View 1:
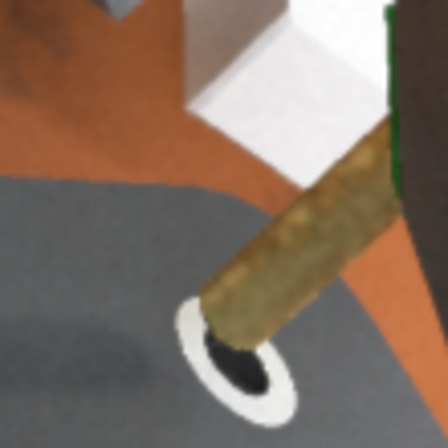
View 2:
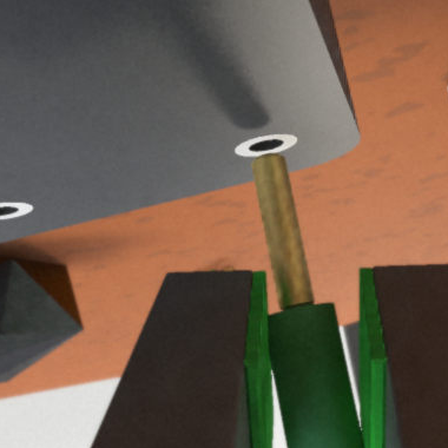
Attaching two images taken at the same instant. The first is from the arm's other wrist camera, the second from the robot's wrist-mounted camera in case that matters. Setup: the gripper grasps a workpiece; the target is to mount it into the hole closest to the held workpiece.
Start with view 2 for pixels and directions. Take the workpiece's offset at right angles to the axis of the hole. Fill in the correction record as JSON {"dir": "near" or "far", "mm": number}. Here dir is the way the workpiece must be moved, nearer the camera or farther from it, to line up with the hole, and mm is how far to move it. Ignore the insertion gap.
{"dir": "far", "mm": 3.6}
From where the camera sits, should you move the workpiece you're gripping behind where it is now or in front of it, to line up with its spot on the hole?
Behind
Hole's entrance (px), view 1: (236, 361)
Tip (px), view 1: (222, 323)
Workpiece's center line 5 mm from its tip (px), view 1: (292, 259)
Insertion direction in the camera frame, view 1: [-0.68, 0.66, 0.33]
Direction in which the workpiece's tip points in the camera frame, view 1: [-0.68, 0.66, 0.32]
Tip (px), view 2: (267, 156)
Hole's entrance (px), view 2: (266, 145)
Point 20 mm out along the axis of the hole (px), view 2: (299, 308)
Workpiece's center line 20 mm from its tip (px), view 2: (301, 328)
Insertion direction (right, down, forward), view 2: [-0.20, -0.95, 0.23]
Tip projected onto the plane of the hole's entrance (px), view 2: (263, 136)
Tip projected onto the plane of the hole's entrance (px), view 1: (188, 355)
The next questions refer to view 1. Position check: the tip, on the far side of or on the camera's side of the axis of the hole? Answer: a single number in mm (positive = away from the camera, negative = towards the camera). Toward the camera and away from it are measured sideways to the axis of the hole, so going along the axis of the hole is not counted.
-3.1
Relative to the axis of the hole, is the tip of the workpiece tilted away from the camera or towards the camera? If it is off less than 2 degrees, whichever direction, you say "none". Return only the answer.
none
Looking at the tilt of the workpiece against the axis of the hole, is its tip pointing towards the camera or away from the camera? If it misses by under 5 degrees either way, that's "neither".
neither
